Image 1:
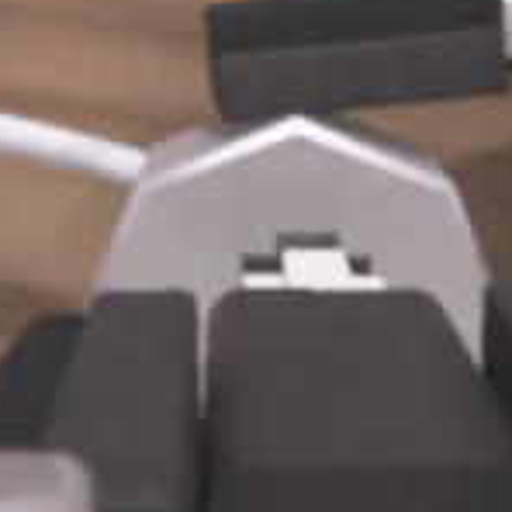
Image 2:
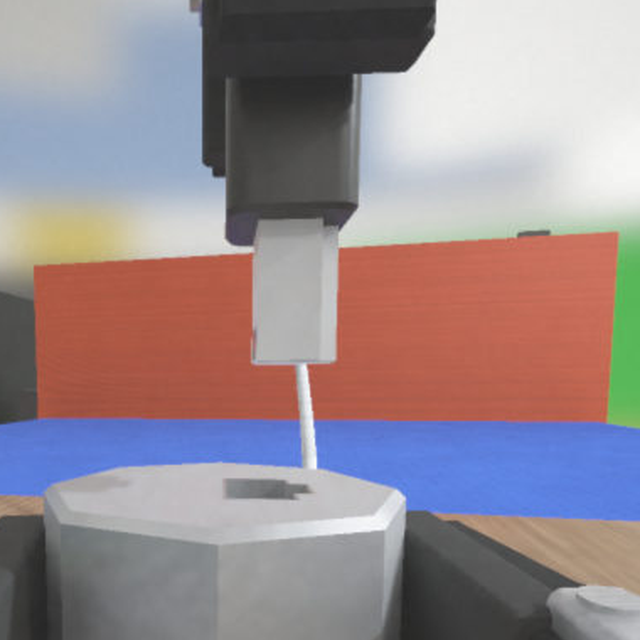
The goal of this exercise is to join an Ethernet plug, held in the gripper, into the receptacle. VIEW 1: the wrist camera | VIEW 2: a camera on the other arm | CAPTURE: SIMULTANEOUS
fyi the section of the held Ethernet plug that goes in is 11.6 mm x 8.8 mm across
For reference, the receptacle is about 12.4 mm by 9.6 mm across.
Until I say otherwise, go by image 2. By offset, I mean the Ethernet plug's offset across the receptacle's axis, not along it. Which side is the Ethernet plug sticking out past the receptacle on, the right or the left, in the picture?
right
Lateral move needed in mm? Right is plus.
-2.7 mm
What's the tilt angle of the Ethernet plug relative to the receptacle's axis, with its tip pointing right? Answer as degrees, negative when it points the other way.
0
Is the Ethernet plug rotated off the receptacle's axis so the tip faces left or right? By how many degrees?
0°
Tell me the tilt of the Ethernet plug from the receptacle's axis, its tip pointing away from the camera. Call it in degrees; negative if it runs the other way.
0
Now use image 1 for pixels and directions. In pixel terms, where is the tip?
(311, 311)
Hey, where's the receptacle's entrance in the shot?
(305, 293)
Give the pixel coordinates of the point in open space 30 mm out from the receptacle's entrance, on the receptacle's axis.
(332, 410)
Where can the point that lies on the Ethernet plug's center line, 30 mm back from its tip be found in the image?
(344, 458)
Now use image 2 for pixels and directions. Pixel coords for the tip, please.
(283, 363)
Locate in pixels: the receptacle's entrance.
(257, 488)
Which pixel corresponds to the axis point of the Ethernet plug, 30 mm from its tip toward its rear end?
(287, 91)
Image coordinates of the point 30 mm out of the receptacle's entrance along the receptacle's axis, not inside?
(261, 225)
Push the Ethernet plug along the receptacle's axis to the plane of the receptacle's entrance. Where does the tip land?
(281, 487)
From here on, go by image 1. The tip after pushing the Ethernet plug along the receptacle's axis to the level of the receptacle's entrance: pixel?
(300, 266)
